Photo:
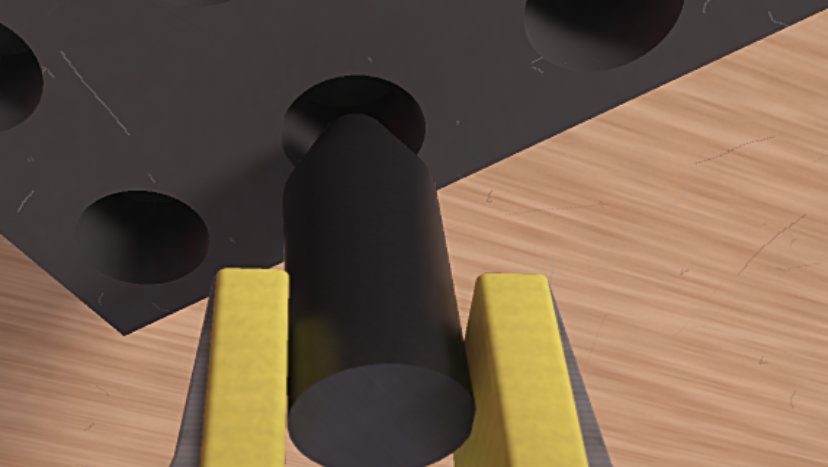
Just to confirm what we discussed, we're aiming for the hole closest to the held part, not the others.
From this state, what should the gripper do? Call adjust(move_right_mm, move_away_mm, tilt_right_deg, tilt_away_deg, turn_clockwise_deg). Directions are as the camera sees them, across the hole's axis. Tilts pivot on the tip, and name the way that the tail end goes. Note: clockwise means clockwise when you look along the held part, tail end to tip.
adjust(0.0, 0.0, 0, 0, 0)
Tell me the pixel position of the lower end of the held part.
(353, 139)
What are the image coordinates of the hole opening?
(353, 133)
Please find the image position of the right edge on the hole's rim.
(425, 126)
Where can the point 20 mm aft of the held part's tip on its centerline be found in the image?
(364, 250)
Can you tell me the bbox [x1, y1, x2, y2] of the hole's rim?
[280, 75, 425, 186]
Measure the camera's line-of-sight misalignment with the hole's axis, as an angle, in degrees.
40°
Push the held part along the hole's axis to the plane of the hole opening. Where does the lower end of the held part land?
(352, 133)
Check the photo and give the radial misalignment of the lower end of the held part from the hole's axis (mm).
0 mm
